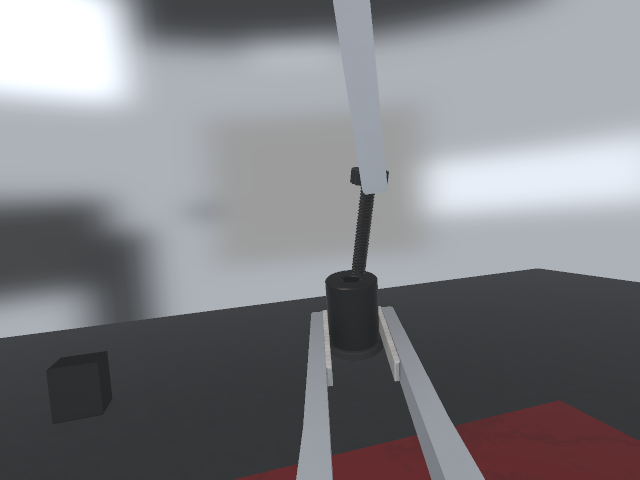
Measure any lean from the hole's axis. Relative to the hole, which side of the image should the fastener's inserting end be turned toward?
Right

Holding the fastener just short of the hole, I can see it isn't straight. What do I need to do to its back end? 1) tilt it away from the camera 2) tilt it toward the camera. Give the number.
1

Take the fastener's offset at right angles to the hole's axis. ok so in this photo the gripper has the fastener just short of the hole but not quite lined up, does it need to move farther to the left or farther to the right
farther to the left

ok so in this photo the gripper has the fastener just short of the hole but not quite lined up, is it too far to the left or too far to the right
too far to the right

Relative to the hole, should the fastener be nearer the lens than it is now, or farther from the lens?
Farther

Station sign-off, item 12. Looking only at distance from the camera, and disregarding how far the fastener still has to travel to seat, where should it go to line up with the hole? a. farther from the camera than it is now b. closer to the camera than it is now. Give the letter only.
a
